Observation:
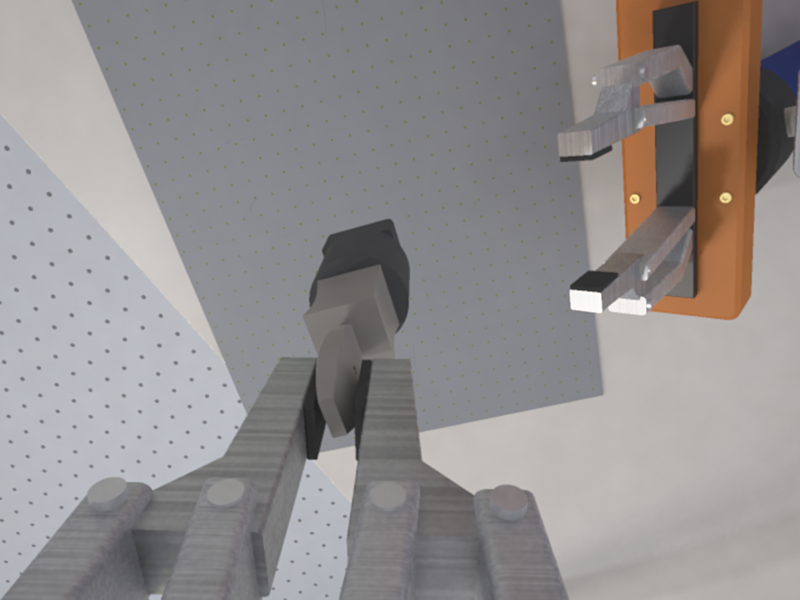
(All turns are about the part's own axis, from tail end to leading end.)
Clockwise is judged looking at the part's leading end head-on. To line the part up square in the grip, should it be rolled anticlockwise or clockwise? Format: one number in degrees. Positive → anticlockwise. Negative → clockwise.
16.3

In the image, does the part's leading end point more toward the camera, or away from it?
away
